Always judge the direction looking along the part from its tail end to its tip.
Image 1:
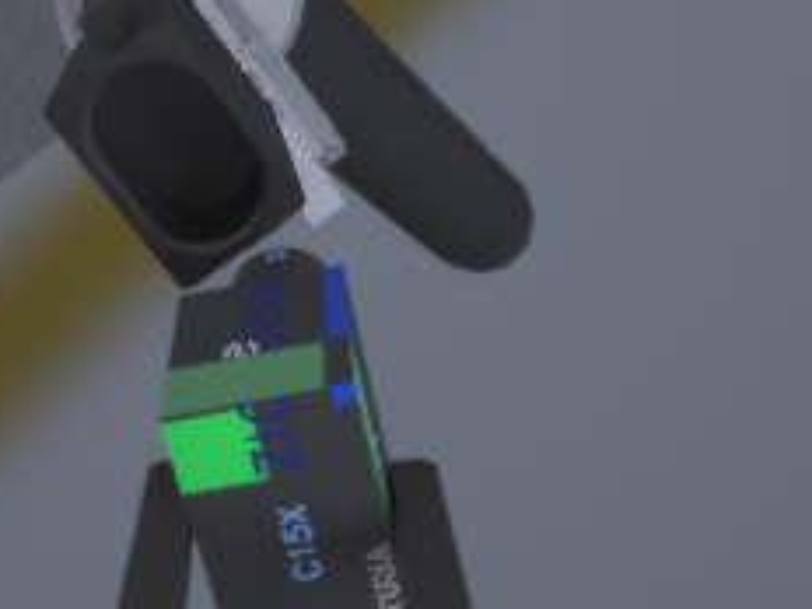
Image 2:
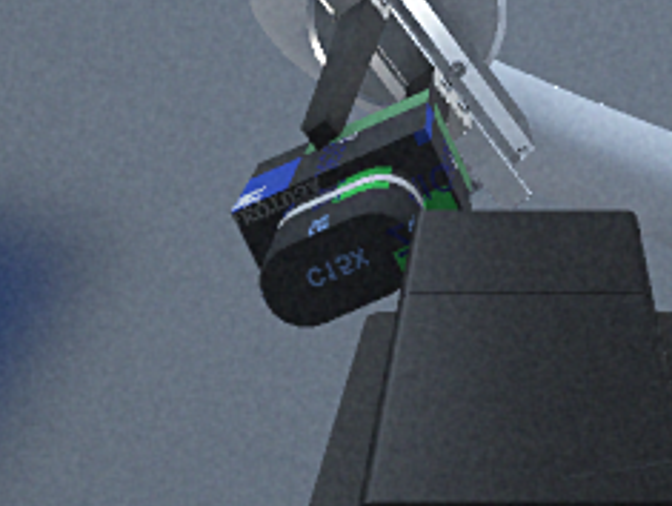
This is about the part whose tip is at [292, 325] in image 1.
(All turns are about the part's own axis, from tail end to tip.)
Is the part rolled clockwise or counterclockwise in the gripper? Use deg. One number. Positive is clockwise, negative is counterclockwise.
-12
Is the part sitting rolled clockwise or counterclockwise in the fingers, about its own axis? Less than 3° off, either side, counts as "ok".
counterclockwise
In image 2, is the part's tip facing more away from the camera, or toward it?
toward
